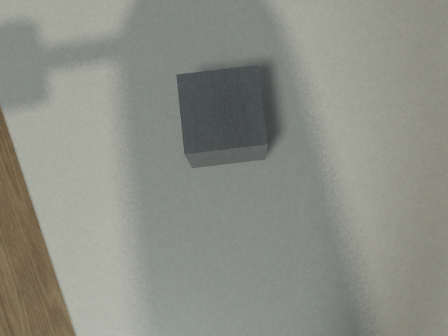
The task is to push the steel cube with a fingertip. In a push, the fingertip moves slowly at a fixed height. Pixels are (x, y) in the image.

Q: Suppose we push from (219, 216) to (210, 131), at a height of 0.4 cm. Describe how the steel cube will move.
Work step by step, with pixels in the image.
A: In the image, it goes mostly up.
The center of mass is at (223, 119). Projected to the push's height, it's at (224, 127).
The push's line passes left of the center of mass.
Pushing up, left of the center of mass, turns it clockwise.
Answer: It slides, and turns clockwise by about 50° (seen from above).
